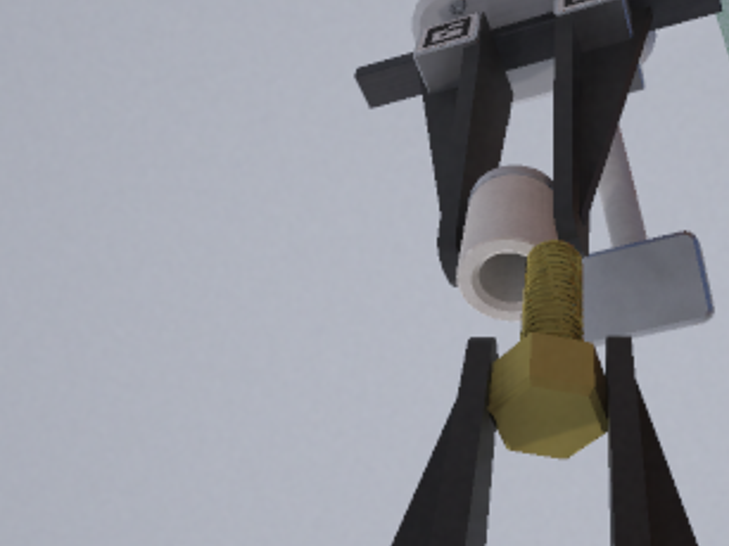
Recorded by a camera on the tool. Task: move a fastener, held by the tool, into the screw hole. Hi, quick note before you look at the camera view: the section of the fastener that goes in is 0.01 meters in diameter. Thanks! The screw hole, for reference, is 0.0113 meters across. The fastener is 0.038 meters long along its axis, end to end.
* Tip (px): x=554, y=262
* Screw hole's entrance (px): x=509, y=282
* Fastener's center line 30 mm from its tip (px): x=550, y=385
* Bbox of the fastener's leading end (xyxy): [526, 239, 582, 284]
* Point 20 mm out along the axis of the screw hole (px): x=502, y=358
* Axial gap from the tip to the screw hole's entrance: 2 mm
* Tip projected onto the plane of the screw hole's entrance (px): x=554, y=255
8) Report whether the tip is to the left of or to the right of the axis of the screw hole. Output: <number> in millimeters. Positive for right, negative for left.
8
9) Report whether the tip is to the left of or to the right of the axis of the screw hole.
Right
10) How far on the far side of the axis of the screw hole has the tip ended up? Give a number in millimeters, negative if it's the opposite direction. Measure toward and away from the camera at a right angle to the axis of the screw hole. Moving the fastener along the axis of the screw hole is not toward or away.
-7
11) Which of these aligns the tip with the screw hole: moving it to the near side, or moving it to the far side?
Far side
